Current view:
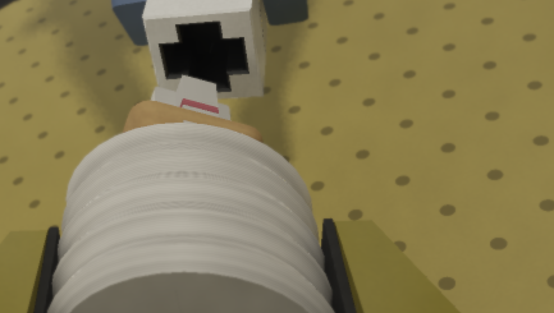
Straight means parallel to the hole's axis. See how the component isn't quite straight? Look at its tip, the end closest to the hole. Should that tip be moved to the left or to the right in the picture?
Right

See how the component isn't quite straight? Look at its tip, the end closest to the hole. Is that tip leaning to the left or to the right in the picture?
Left

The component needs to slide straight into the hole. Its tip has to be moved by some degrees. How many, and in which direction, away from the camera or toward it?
7 degrees, toward the camera.

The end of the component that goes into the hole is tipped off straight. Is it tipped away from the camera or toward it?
away

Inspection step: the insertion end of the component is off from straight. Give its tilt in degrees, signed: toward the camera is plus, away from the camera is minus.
-7°

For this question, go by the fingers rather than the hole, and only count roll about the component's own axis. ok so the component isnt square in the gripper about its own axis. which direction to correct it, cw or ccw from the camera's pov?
ccw

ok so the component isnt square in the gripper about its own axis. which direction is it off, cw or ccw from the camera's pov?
cw

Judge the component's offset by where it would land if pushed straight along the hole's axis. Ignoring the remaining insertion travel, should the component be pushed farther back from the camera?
No.

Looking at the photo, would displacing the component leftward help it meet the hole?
No

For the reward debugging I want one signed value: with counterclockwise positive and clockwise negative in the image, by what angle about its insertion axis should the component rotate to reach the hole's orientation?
27°

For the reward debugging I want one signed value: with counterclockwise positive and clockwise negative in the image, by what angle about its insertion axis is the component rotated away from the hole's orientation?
-27°
